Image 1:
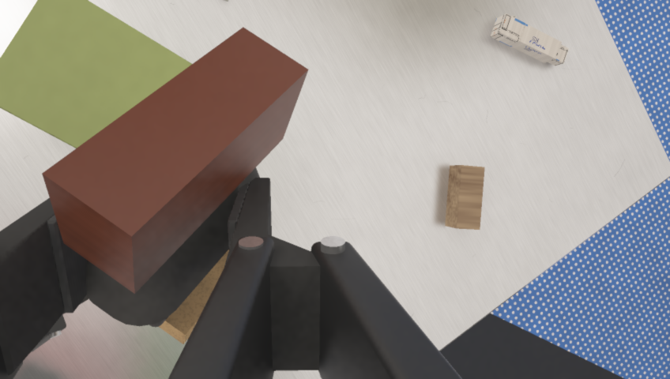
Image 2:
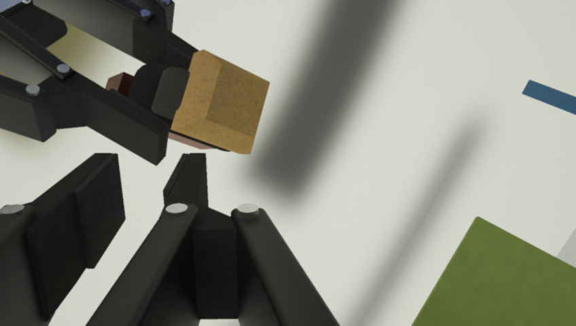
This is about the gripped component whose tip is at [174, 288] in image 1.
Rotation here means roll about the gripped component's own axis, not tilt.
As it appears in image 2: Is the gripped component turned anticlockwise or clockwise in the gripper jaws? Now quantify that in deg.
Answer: anticlockwise, 32°
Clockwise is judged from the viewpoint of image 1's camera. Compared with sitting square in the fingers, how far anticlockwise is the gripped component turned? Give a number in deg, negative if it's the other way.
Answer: -32
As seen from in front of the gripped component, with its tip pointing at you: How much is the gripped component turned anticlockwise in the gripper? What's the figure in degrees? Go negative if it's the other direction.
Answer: 32
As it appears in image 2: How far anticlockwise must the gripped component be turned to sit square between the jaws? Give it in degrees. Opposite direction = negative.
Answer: -32
